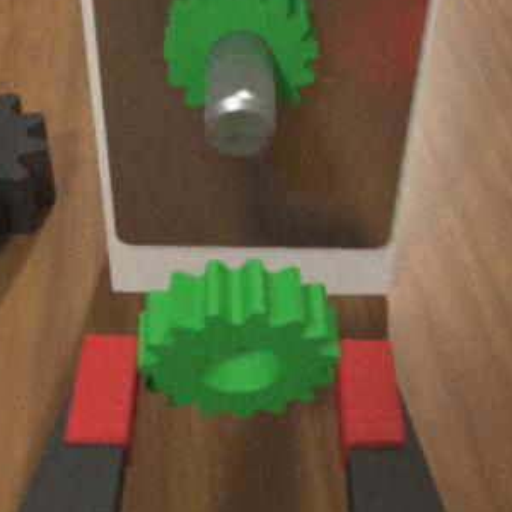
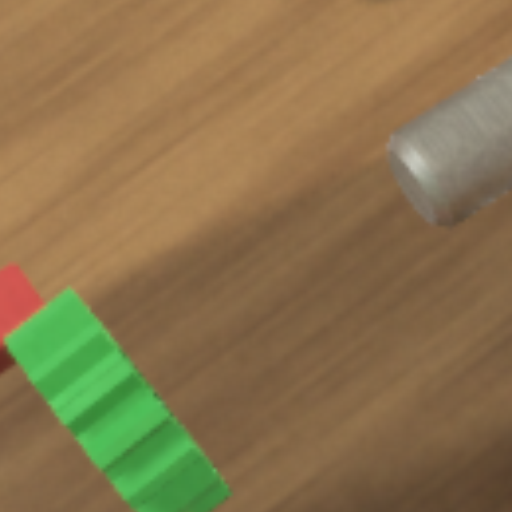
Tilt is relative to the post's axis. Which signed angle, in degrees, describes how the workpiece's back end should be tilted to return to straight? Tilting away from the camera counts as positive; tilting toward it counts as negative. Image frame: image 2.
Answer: -8°
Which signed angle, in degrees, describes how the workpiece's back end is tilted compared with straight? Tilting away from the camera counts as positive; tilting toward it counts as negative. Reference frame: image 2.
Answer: +8°
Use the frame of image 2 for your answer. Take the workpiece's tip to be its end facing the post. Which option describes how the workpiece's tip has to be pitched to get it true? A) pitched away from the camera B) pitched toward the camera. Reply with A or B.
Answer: A
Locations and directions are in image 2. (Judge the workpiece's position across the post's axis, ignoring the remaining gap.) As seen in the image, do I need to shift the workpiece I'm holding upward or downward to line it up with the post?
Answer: upward
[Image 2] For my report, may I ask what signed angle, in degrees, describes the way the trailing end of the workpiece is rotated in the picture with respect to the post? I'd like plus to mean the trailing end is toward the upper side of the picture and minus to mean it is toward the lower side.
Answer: -6°
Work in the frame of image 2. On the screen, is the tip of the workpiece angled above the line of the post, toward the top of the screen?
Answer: Yes
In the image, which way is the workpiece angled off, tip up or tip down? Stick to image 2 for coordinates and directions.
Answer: Tip up
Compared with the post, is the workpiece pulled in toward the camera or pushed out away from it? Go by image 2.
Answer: Pushed out
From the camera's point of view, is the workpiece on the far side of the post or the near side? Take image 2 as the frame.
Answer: The far side
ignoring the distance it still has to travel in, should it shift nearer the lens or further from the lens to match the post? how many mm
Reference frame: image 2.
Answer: nearer the lens, 7.9 mm
